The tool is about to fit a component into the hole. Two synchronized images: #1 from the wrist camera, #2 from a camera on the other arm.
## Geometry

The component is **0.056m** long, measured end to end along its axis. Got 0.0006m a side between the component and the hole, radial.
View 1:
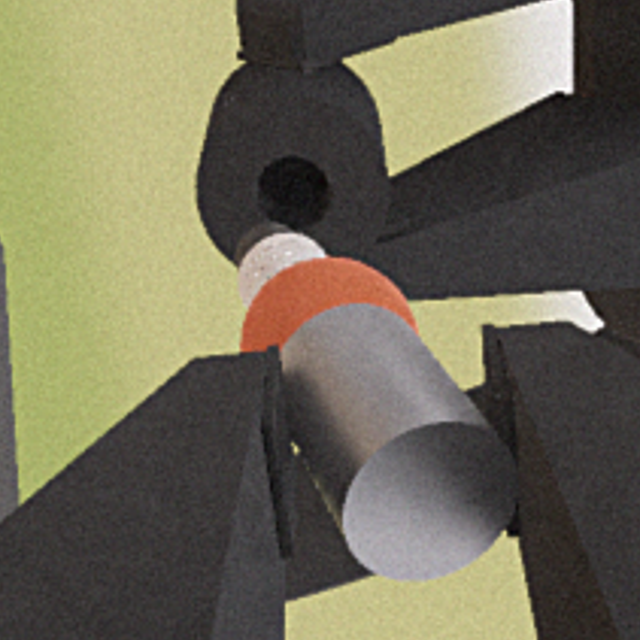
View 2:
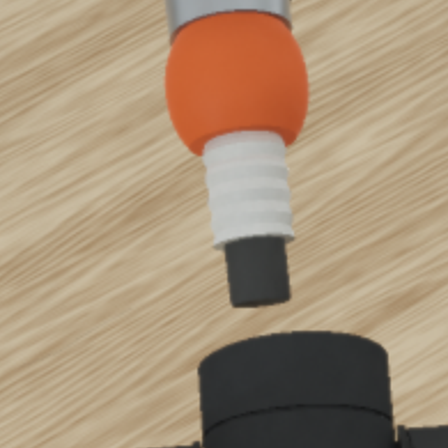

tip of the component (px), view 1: (267,254)
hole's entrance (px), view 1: (292,194)
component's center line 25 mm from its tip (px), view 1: (327,344)
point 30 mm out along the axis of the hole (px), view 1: (288,293)
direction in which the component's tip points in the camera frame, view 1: [-0.30, -0.52, 0.80]
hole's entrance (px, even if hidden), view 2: (293,366)
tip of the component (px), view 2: (261,303)
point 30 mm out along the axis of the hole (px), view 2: (275,141)
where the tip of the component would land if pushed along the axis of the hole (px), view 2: (266,377)
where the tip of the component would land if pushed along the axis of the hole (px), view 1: (270,224)
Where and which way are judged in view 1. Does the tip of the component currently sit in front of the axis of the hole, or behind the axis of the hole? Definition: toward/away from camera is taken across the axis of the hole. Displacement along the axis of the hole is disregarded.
behind
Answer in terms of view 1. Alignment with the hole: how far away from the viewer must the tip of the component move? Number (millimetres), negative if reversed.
-4.0
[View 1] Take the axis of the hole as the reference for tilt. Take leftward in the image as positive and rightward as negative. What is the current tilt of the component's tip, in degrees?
16°
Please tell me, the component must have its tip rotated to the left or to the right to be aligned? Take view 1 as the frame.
To the right.
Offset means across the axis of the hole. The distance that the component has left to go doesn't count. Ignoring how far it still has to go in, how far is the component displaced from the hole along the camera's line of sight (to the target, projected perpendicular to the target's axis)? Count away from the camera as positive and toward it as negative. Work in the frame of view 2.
+3.3 mm
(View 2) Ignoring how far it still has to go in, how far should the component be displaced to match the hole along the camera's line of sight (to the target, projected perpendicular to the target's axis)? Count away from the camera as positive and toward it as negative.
-3.3 mm
